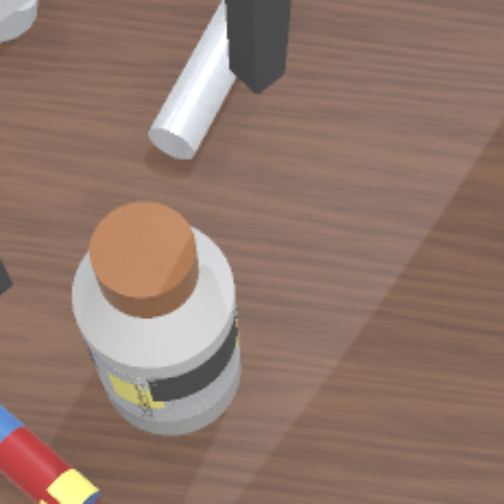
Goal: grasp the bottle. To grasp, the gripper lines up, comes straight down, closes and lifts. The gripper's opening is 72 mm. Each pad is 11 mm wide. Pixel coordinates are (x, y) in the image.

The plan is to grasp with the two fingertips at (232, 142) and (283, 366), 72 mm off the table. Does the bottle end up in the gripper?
No
